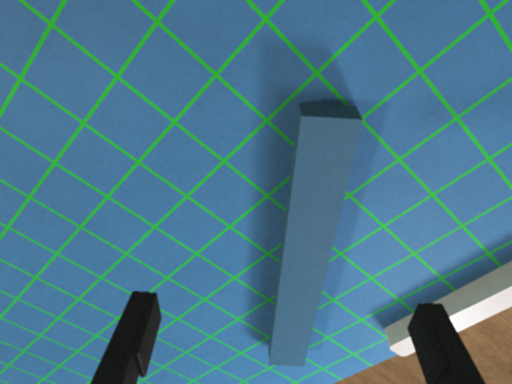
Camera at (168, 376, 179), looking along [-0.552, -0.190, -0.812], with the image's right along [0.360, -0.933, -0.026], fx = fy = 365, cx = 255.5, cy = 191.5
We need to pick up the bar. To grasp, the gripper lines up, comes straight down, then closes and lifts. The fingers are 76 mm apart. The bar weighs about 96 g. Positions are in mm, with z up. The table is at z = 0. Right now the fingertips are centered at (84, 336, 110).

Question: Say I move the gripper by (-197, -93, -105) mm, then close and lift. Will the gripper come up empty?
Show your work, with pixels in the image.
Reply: Open fingertips: (243, 362) and (330, 365)
Their height above the table: 6 mm
Way in: clear.
Between the pads: nothing. They close 10 mm to the side of it.
Answer: Yes.
